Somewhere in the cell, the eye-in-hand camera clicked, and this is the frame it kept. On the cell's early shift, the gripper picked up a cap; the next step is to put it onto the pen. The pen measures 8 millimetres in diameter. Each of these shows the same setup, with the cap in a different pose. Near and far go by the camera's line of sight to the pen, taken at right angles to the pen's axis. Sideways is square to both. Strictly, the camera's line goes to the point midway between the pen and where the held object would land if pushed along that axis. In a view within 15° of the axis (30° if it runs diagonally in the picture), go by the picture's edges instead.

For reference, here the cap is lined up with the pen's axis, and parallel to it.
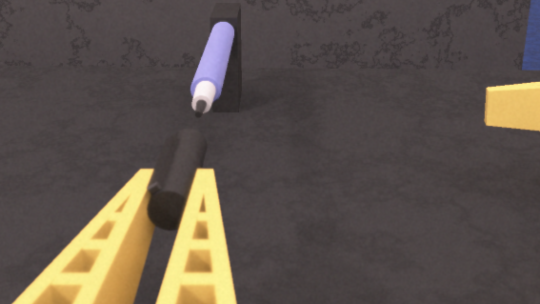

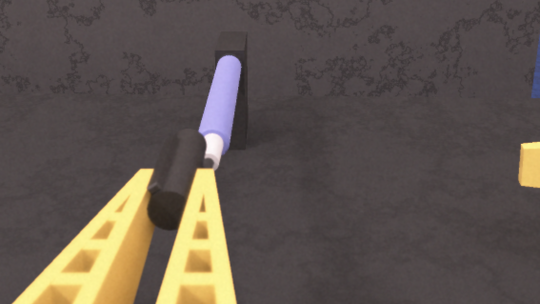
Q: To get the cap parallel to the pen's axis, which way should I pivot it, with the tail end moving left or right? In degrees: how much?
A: 0.0°

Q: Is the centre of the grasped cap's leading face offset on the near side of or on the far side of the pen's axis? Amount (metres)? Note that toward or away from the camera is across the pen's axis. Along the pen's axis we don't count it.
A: near side, 0.0100 m

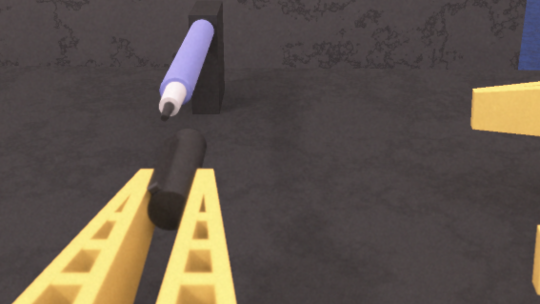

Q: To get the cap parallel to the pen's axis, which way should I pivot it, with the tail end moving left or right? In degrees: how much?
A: left, 0.3°

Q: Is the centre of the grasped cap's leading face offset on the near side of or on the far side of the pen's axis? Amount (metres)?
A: far side, 0.0004 m

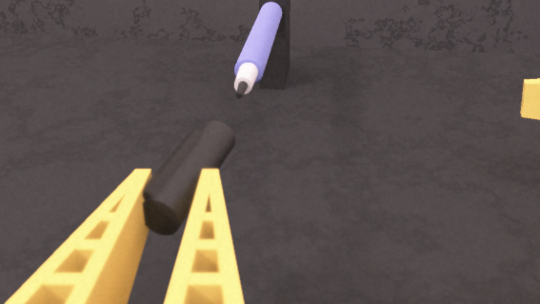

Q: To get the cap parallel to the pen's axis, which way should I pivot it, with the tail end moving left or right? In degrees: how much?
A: right, 9.7°

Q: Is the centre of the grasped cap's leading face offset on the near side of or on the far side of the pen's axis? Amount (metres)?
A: near side, 0.0042 m

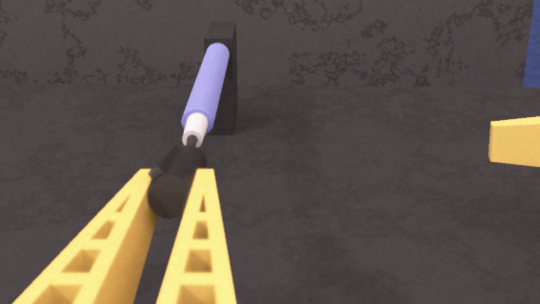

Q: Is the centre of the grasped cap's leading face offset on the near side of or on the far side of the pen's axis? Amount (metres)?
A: near side, 0.0026 m

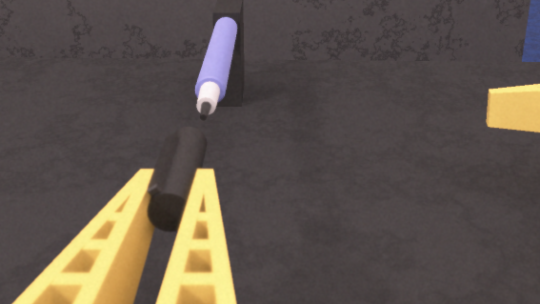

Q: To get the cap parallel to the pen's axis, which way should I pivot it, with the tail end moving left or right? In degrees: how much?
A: 0.0°

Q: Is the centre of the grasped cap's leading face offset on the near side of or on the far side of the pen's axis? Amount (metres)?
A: near side, 0.0029 m

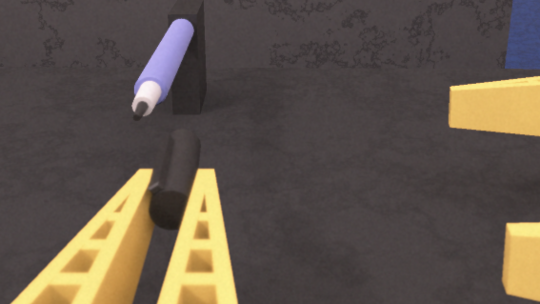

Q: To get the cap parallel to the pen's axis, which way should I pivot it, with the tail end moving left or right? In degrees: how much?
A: left, 2.5°

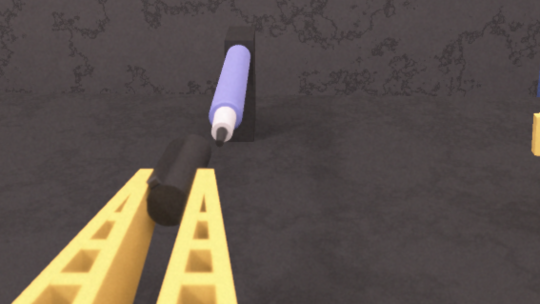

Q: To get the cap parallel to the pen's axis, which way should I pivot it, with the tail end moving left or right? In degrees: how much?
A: right, 3.1°

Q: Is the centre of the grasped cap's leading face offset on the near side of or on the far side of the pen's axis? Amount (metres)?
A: far side, 0.0032 m
